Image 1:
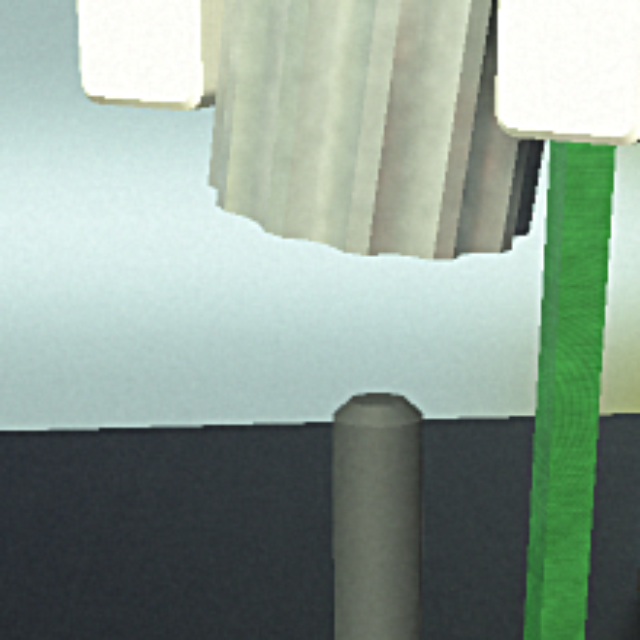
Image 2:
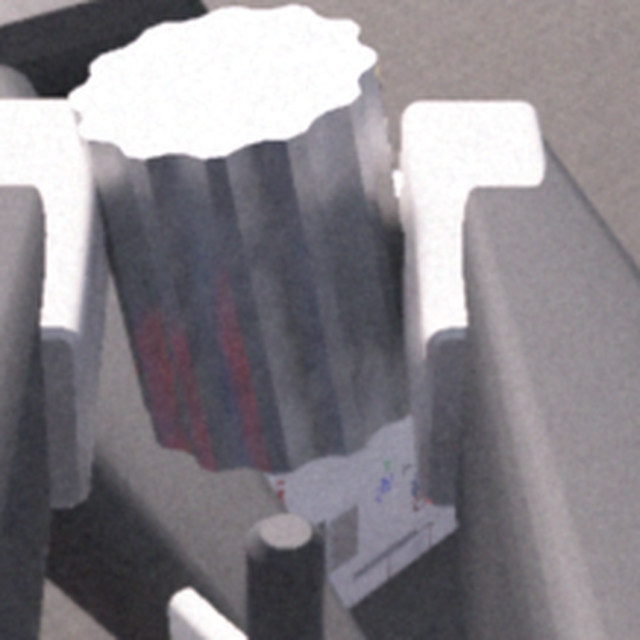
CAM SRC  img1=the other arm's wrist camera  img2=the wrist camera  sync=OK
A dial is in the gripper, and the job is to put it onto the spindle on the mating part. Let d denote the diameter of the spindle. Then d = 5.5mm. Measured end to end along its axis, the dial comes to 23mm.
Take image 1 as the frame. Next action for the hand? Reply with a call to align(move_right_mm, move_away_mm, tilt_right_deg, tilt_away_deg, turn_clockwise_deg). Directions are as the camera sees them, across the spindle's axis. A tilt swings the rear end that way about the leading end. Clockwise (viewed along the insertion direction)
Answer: align(0.5, 1.0, -8, 7, 0)
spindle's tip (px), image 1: [378, 399]
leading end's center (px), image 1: [369, 206]
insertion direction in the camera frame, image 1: [0.00, 0.91, 0.42]
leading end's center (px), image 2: [285, 386]
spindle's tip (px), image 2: [285, 530]
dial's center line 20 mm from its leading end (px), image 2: [230, 121]
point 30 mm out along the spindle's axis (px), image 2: [290, 151]
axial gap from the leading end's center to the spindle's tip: 11.4 mm
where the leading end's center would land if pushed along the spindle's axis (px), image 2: [284, 519]
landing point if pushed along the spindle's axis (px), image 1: [369, 403]
